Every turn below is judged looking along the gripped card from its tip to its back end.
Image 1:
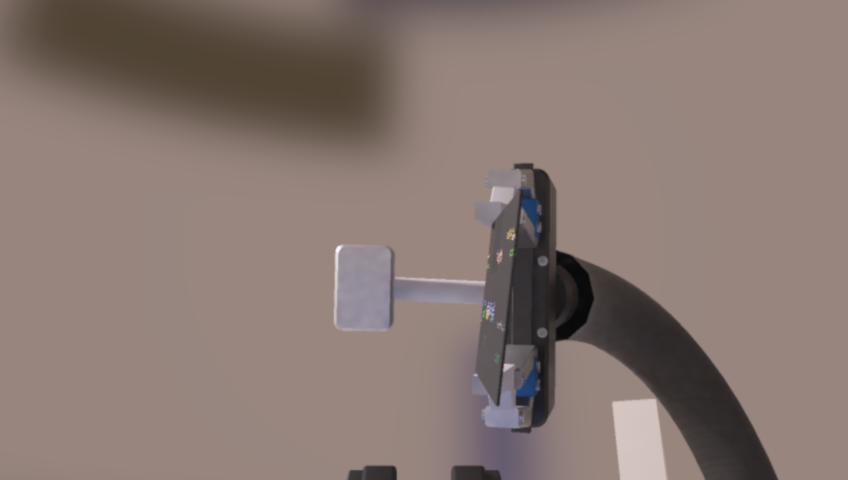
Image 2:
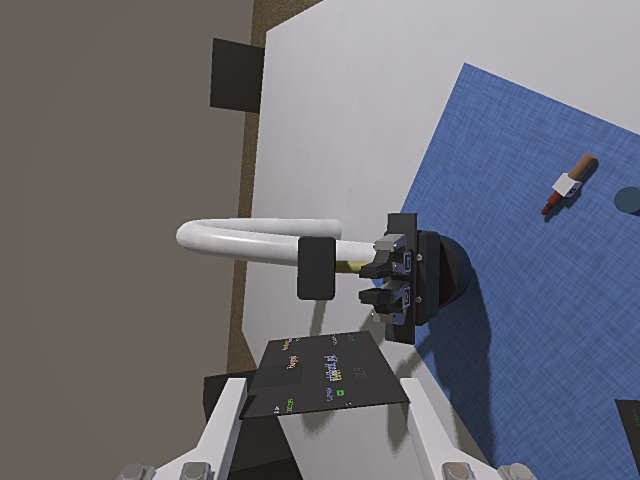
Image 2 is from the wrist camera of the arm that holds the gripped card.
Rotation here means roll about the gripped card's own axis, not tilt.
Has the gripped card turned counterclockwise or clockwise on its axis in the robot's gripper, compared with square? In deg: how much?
Clockwise, 6°
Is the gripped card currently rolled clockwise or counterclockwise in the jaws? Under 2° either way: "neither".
Clockwise
